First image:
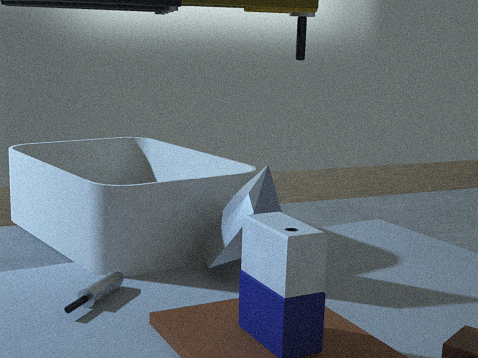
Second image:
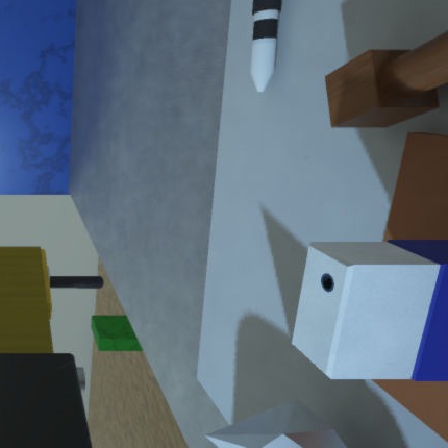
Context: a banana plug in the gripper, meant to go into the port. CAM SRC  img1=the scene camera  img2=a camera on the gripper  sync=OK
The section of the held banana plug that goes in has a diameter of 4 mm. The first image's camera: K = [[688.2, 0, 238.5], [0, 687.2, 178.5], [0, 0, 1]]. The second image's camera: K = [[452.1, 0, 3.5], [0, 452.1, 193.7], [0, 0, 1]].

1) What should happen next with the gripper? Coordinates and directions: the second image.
It's lined up and straight, so slide it straight in.
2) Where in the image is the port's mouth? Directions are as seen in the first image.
(291, 229)
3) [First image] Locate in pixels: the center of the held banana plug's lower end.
(300, 60)
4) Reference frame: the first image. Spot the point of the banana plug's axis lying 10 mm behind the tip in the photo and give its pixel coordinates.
(301, 36)
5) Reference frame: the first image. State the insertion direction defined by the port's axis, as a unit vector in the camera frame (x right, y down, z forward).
[-0.03, 0.98, 0.20]
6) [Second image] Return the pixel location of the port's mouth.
(327, 282)
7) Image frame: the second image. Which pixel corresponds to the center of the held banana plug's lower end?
(102, 282)
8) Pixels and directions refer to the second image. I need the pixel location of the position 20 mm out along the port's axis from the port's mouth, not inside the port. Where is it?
(267, 282)
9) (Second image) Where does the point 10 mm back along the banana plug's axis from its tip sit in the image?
(72, 282)
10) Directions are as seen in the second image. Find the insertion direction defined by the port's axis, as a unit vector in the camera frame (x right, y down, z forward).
[1.00, 0.00, 0.00]
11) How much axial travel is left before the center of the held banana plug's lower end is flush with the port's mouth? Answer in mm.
74.5 mm
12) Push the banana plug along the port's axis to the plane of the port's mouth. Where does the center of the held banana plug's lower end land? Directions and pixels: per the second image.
(327, 282)
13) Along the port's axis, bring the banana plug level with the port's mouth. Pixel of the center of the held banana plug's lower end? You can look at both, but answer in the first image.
(291, 229)
